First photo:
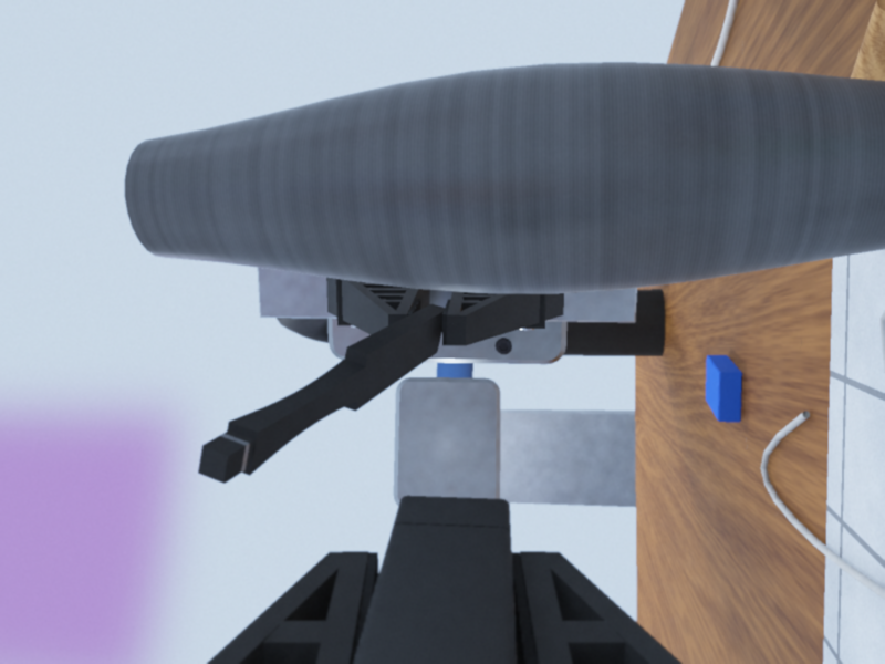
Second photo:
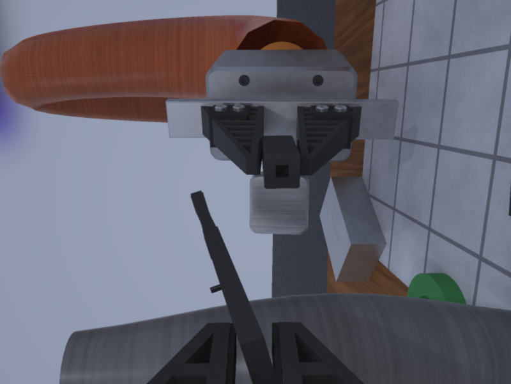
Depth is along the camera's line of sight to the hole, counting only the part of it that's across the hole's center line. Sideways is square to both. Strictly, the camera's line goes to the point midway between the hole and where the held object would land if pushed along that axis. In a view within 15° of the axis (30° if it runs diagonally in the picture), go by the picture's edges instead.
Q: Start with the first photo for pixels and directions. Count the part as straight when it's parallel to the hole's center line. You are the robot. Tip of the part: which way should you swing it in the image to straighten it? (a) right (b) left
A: a

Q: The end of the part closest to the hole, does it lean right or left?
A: It leans left.

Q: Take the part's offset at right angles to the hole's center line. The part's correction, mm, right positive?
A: 29.2 mm
